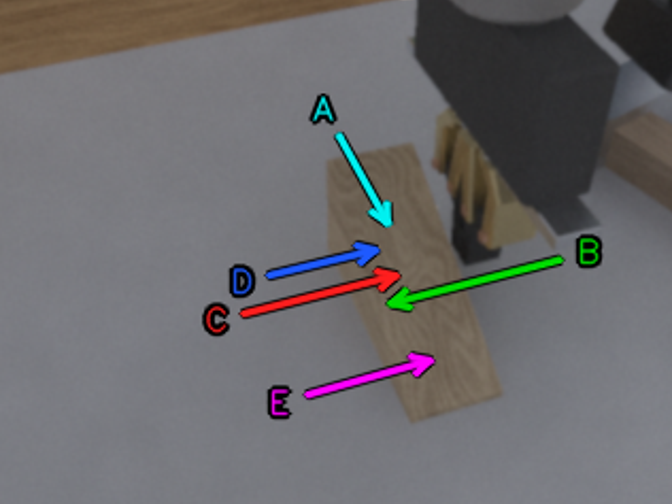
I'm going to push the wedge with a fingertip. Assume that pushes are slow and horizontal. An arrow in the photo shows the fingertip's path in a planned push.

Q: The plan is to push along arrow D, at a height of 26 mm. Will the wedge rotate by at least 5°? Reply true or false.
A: false
